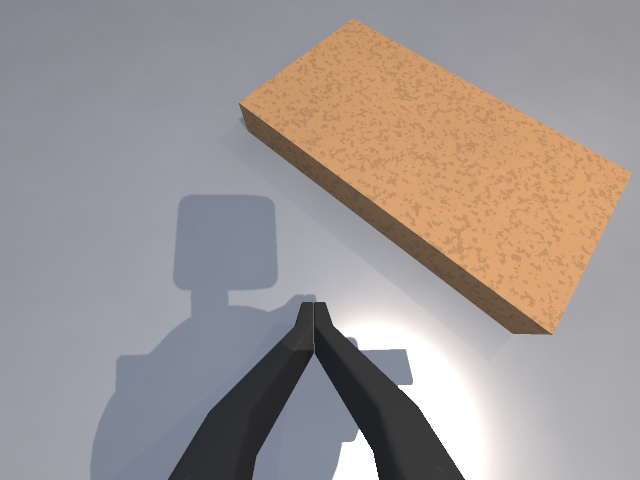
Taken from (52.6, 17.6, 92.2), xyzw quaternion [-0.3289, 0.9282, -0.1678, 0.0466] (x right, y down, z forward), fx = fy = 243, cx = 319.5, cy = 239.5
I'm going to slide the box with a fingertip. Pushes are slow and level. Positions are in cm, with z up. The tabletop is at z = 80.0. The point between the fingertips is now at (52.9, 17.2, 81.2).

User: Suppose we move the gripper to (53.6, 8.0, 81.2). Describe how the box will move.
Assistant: It slides along with almost no turn.

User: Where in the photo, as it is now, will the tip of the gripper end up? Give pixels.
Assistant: (410, 169)
